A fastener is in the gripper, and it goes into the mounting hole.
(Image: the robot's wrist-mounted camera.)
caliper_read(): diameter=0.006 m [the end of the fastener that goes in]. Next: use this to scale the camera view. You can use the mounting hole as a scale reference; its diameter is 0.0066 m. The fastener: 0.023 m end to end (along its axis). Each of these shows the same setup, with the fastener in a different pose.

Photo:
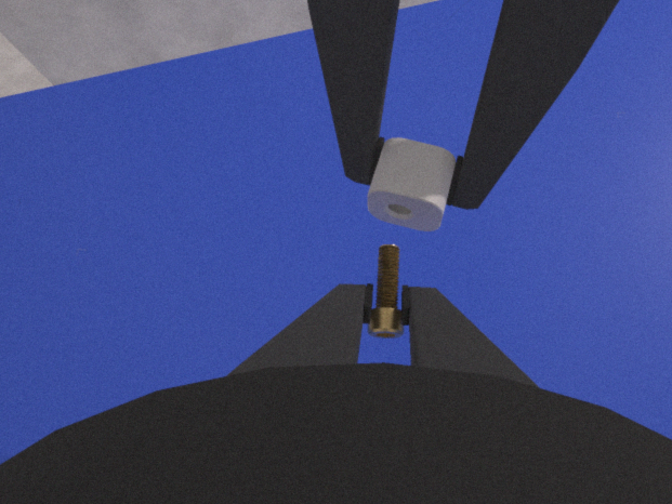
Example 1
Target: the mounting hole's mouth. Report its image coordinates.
(398, 211)
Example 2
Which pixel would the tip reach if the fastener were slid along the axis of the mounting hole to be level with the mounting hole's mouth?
(398, 216)

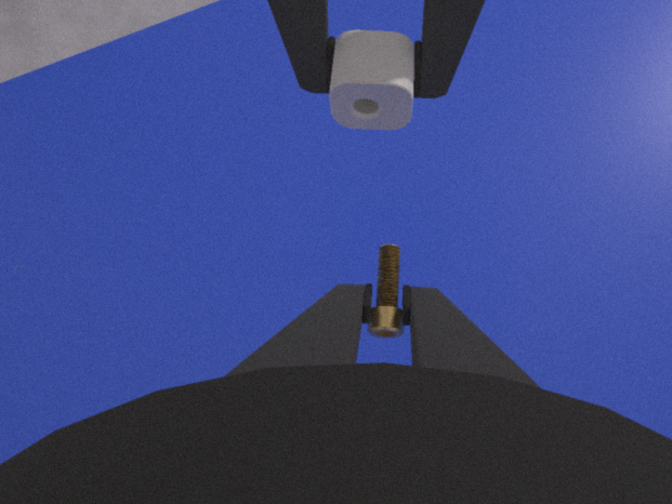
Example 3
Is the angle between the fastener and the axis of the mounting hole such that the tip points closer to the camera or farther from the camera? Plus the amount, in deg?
farther, 2 degrees
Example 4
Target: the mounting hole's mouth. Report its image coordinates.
(365, 109)
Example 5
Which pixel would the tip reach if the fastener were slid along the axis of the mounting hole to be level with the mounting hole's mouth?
(393, 159)

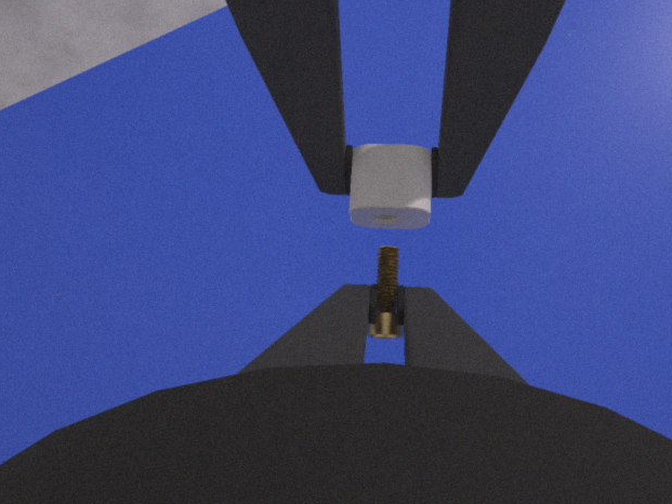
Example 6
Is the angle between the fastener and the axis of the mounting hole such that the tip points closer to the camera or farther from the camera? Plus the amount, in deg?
0 degrees
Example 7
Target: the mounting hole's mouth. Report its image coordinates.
(384, 219)
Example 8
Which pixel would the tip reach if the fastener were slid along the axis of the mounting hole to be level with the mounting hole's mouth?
(389, 224)

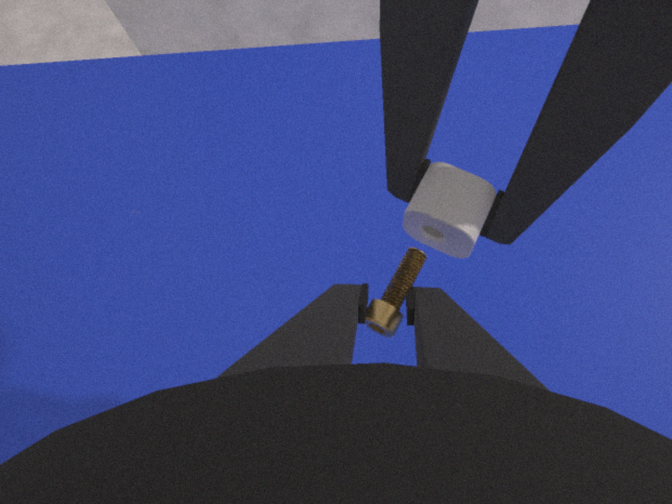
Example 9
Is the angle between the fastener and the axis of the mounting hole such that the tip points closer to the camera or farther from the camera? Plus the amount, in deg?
farther, 2 degrees
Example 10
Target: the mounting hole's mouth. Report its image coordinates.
(431, 234)
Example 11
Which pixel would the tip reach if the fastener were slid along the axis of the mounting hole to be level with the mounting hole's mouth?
(429, 229)

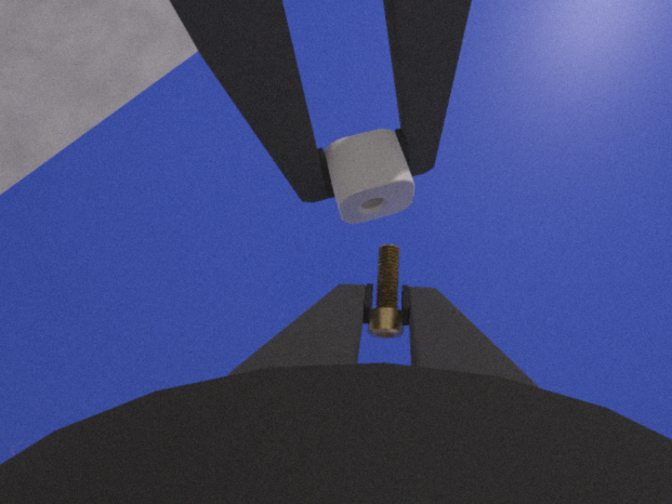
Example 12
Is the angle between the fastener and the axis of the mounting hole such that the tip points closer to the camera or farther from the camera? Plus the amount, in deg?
farther, 2 degrees
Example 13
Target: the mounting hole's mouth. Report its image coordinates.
(372, 205)
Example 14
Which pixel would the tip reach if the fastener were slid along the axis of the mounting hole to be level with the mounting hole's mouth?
(377, 211)

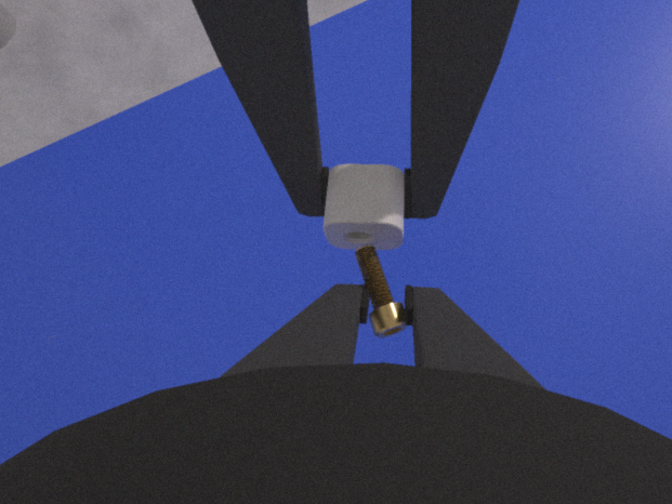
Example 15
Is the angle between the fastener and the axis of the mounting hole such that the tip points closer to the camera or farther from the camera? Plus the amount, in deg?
farther, 3 degrees
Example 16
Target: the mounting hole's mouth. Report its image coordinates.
(358, 238)
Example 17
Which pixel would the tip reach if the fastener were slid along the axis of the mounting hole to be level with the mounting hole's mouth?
(365, 240)

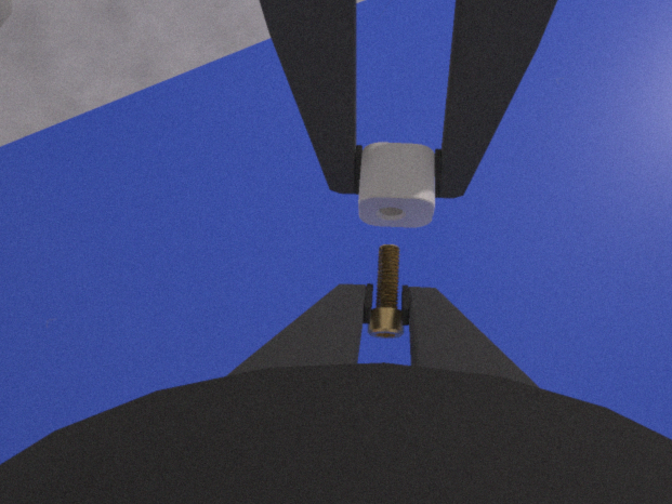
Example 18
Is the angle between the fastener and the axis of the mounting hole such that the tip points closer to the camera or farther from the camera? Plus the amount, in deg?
0 degrees
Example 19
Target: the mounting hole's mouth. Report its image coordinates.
(390, 214)
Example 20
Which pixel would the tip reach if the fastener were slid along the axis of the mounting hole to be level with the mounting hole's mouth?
(390, 214)

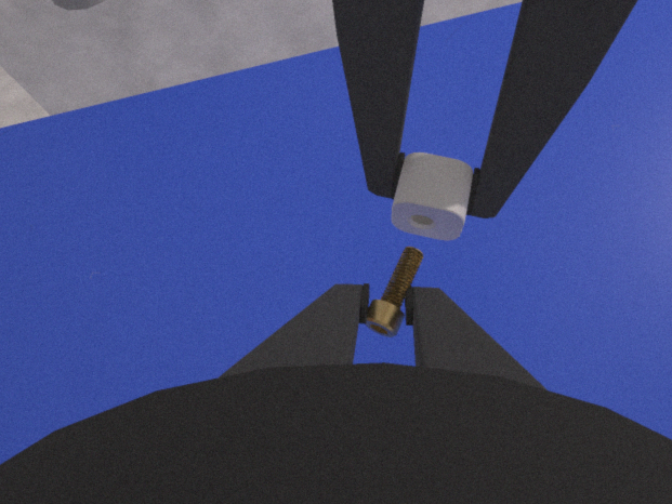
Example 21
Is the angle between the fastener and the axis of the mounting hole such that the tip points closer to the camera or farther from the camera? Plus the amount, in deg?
farther, 2 degrees
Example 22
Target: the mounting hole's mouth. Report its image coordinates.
(421, 222)
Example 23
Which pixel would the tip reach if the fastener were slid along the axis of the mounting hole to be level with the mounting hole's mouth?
(422, 215)
